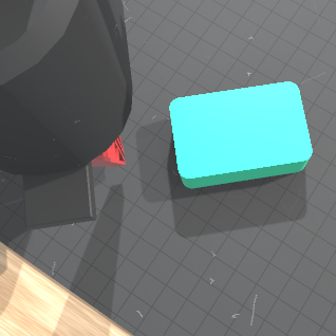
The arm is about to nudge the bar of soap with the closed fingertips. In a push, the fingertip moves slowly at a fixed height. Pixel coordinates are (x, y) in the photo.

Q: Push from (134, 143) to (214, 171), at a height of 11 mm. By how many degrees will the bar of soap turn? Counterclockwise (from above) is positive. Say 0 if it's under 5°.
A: 17
